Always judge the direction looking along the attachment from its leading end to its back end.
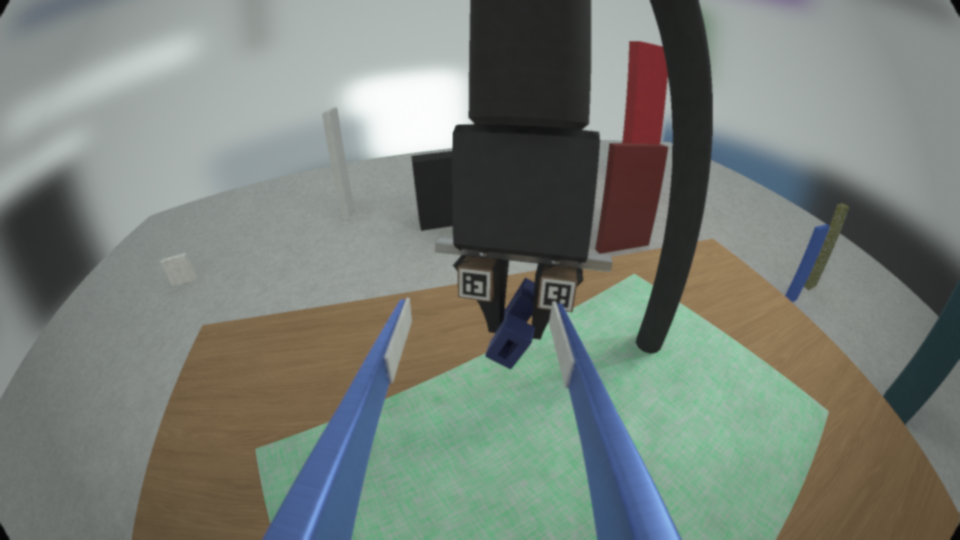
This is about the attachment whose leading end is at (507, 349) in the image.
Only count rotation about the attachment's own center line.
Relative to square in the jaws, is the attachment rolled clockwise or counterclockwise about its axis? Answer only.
clockwise
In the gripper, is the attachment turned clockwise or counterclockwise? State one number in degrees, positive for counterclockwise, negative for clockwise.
-25
